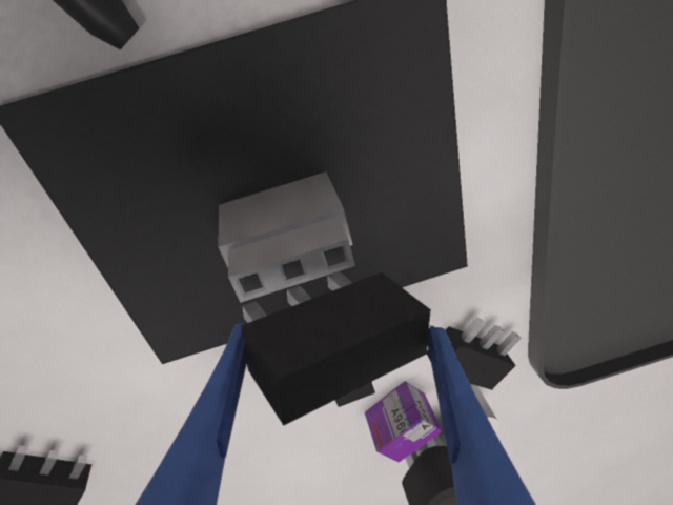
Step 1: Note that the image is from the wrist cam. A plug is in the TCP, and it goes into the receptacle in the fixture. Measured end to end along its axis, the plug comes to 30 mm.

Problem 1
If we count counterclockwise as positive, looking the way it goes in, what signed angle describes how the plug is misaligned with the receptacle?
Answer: -13°

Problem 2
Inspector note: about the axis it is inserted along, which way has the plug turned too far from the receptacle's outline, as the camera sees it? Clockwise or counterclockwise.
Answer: clockwise

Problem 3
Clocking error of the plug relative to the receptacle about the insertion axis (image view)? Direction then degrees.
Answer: CW 13 deg

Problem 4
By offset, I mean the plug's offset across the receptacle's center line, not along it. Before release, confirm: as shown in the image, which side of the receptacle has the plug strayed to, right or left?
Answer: Left

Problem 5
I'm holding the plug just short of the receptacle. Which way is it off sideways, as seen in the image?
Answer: Left.

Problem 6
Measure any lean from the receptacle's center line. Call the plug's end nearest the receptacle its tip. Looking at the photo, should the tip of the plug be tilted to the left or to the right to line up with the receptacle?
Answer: To the right.

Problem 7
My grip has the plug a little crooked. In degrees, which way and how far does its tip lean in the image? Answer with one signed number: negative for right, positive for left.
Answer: 20°
